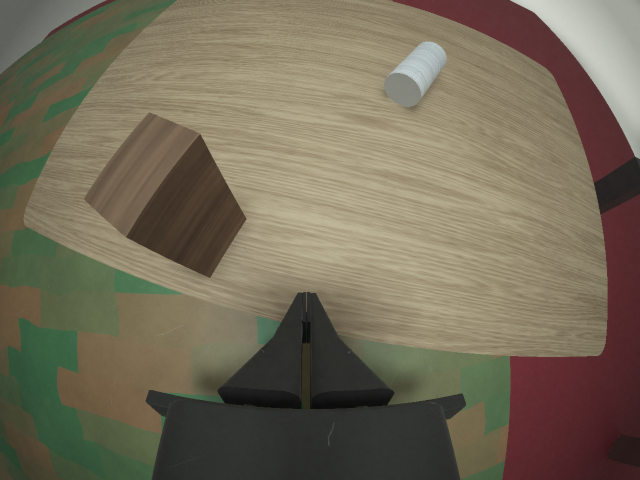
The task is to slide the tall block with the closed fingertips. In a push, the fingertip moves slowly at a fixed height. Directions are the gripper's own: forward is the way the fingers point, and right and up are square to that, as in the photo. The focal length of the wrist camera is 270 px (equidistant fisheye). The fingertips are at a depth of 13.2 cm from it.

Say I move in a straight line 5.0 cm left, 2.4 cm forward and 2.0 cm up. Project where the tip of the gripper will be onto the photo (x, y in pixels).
(215, 241)

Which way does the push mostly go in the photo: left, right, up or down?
left

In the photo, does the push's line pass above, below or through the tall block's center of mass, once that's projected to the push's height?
Through it

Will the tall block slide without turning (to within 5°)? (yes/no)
yes
